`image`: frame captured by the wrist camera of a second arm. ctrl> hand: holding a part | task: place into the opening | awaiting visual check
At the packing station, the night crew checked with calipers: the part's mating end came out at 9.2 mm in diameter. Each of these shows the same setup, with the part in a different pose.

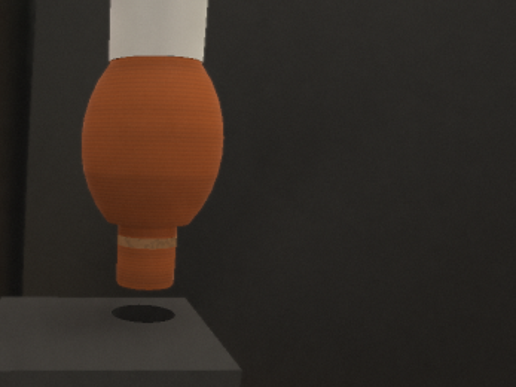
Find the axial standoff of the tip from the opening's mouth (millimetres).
5.0 mm

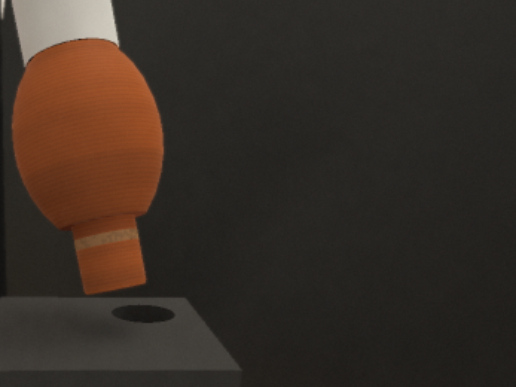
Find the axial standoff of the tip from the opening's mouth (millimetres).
6.3 mm

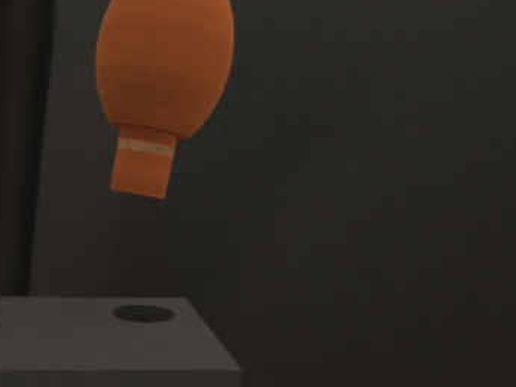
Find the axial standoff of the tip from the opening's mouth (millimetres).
18.4 mm

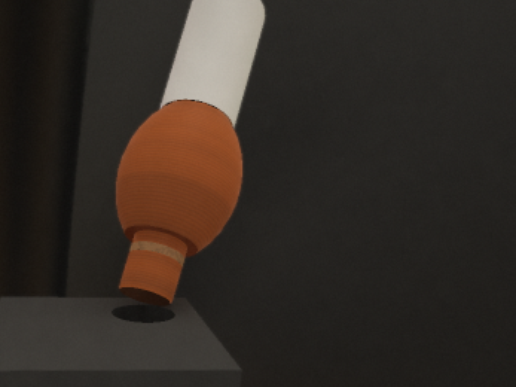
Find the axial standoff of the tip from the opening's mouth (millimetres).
2.4 mm

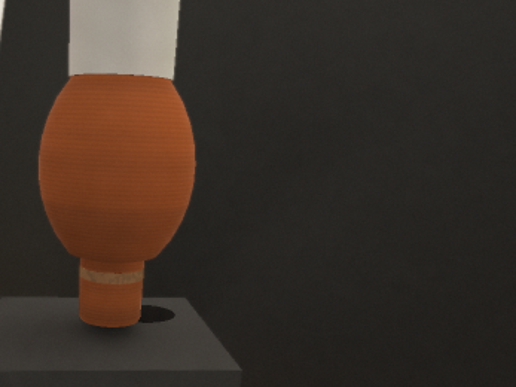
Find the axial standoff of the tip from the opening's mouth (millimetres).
1.9 mm

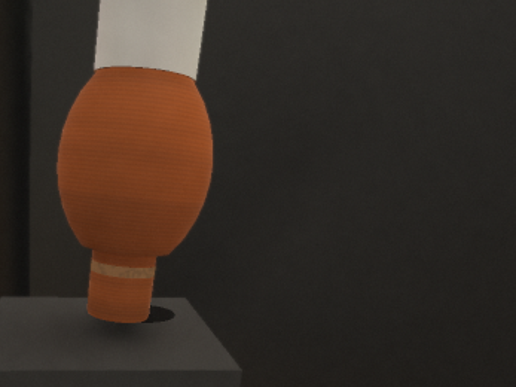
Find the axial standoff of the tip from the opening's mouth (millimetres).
2.4 mm

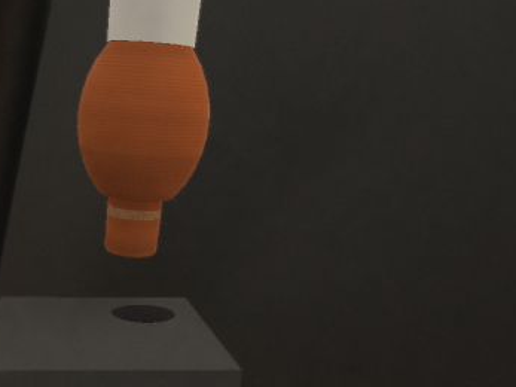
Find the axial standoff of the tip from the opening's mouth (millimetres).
8.6 mm

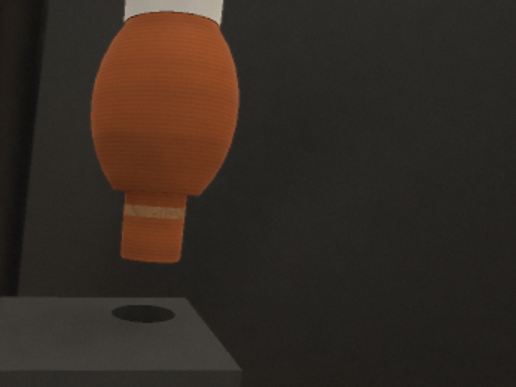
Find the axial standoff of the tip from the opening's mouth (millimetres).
9.6 mm
